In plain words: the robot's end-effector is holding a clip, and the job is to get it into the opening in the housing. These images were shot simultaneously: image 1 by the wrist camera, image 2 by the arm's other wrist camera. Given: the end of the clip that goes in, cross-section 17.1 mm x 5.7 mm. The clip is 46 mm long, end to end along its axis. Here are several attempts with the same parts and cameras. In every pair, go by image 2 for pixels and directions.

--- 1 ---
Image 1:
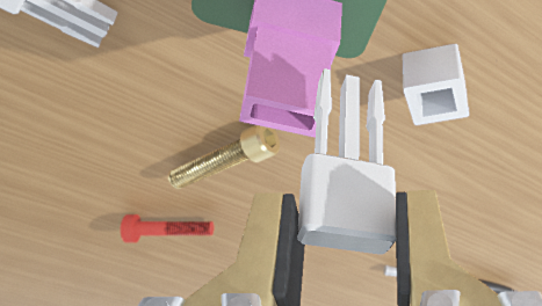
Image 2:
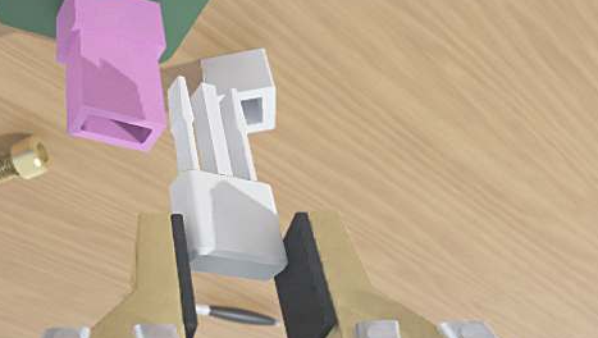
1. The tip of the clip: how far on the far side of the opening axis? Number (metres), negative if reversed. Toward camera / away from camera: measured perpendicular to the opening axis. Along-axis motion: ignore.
-0.0101

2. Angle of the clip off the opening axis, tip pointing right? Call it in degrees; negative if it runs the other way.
0

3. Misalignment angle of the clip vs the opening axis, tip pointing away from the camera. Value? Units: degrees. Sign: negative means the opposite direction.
-3

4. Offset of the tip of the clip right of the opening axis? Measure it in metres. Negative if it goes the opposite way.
0.0216

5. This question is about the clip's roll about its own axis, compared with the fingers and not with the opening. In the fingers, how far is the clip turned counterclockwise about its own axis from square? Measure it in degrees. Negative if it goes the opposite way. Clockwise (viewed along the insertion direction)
-20

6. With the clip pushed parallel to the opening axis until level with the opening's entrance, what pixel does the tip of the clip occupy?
(201, 89)

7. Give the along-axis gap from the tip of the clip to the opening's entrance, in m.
0.0004

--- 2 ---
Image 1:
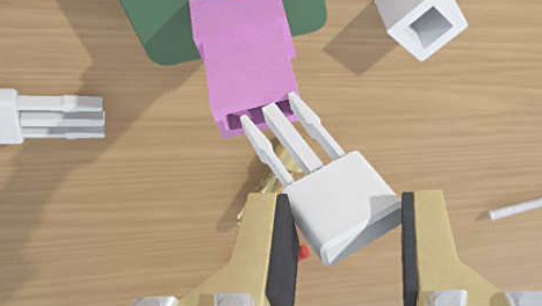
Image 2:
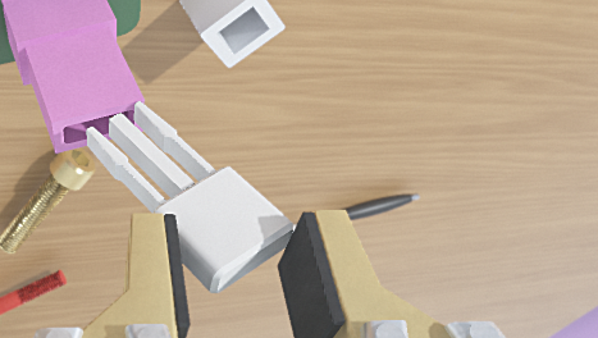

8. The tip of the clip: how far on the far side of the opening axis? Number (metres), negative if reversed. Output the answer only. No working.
-0.0023

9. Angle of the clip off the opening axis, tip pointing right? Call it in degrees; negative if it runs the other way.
-18

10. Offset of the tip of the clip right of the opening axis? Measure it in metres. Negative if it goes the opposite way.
0.0035

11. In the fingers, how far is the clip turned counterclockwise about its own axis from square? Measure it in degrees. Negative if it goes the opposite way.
2

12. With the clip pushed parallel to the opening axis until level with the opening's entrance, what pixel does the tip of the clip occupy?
(110, 115)

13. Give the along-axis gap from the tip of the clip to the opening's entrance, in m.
0.0027

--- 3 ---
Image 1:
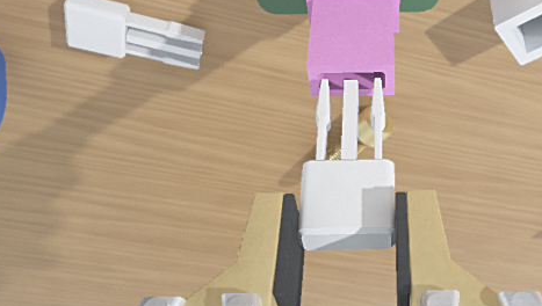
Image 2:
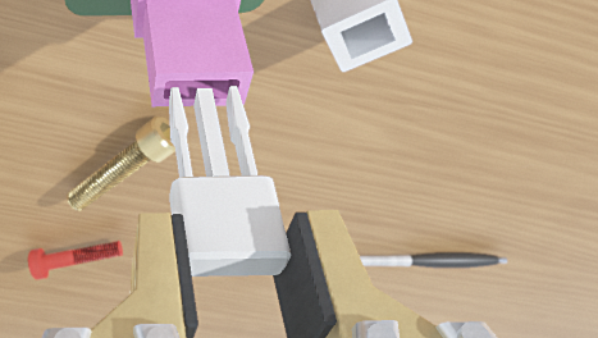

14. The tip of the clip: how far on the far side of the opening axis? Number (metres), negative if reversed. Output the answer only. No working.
0.0000

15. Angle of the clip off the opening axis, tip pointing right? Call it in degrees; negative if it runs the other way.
0

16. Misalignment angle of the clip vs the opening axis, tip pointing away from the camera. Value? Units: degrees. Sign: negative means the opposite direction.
0

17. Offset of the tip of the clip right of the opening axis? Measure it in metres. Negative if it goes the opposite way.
0.0000

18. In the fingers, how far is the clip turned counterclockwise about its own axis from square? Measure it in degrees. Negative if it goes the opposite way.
0

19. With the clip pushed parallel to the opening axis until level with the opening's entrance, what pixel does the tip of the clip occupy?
(201, 89)

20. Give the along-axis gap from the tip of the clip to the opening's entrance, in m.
0.0019
